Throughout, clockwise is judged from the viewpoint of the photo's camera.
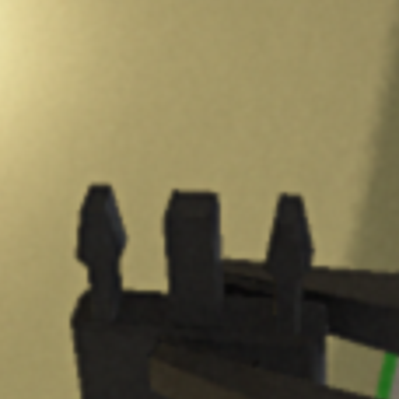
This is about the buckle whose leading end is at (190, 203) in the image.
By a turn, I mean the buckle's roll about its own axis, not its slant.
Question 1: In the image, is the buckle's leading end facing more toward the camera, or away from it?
Toward

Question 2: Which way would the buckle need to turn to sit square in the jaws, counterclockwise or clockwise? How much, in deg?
16 deg clockwise
